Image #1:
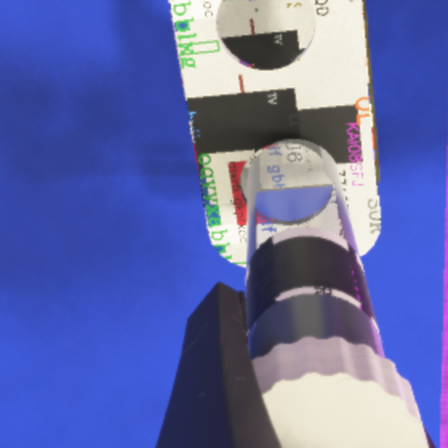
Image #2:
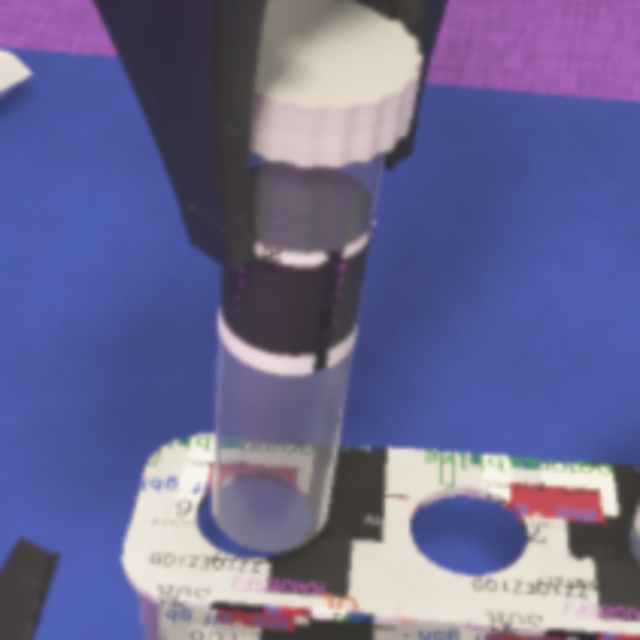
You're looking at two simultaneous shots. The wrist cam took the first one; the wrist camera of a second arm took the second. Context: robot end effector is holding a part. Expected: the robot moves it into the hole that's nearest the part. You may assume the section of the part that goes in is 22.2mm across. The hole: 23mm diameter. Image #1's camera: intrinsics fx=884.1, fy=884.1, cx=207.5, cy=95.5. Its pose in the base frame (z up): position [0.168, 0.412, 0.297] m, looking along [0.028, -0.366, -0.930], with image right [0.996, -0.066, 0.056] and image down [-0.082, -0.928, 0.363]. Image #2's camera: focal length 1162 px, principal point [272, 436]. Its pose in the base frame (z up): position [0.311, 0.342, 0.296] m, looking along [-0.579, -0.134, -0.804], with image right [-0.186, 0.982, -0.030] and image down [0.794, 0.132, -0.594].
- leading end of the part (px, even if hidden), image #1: [293, 180]
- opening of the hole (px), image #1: [286, 185]
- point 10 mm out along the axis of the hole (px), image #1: [285, 205]
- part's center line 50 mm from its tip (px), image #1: [305, 285]
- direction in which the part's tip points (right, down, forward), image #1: [0.05, -0.30, 0.95]
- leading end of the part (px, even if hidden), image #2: [269, 507]
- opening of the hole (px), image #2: [253, 513]
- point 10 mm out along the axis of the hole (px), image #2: [252, 478]
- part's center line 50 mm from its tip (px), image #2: [288, 316]
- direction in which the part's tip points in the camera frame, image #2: [-0.06, 0.66, 0.75]
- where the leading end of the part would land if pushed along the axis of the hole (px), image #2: [269, 523]
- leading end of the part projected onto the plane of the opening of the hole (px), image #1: [293, 172]
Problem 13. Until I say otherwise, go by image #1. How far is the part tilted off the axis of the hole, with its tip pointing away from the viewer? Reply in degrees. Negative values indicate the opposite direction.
5
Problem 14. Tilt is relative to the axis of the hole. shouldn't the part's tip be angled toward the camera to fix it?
yes
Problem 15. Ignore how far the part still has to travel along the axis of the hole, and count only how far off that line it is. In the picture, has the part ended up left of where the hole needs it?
No
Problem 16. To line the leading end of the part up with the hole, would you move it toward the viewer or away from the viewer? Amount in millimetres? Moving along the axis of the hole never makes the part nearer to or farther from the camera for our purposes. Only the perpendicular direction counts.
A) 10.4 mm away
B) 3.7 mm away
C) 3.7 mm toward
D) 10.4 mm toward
B
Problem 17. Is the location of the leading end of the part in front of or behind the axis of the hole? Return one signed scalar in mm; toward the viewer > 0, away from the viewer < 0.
3.7
